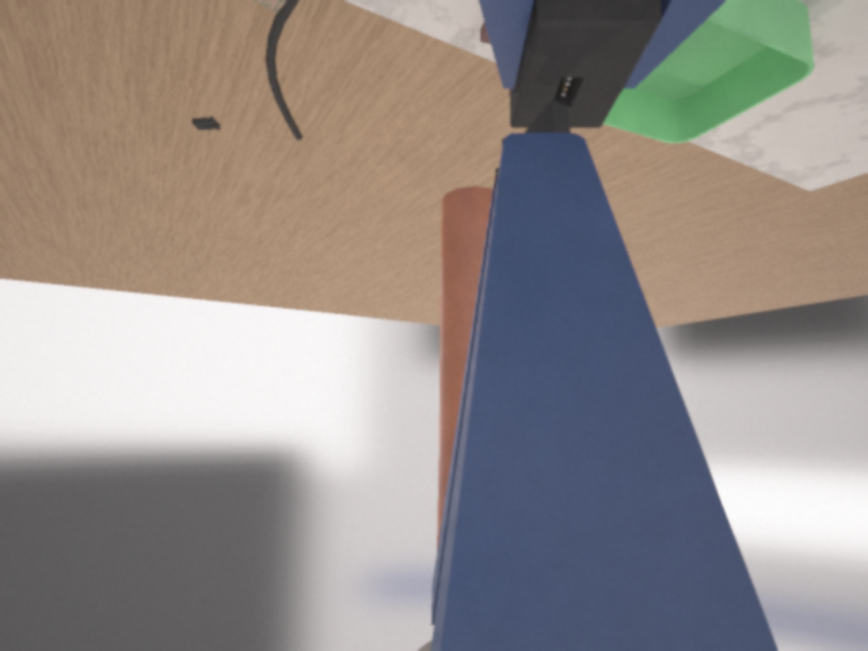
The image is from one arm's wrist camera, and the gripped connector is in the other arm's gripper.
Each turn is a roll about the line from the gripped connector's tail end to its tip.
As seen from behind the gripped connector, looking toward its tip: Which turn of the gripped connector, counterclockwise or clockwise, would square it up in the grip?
counterclockwise

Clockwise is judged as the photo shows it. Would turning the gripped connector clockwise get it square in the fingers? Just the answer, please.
no
